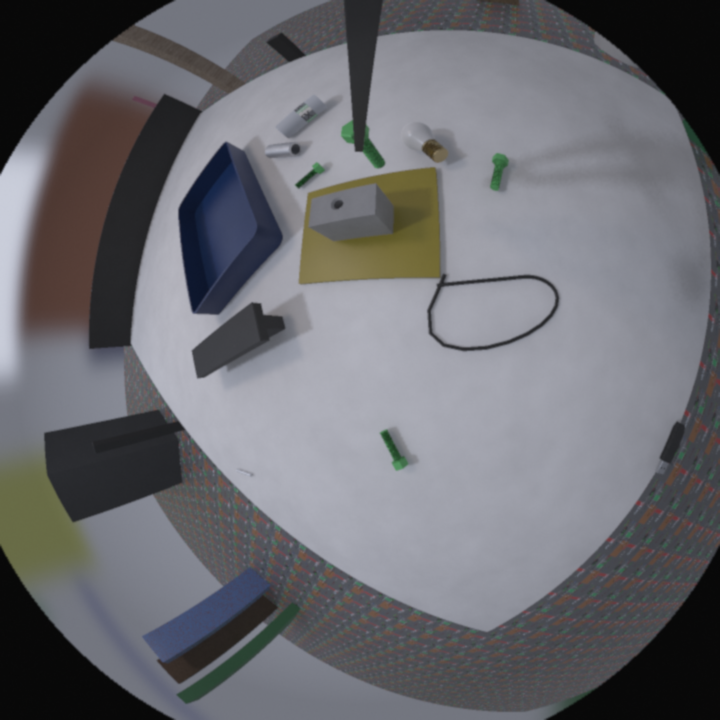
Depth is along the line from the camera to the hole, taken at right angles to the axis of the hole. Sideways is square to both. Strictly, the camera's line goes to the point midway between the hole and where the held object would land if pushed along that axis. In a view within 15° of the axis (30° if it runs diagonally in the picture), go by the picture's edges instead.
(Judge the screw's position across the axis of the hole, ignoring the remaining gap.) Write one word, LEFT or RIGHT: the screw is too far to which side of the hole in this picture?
RIGHT
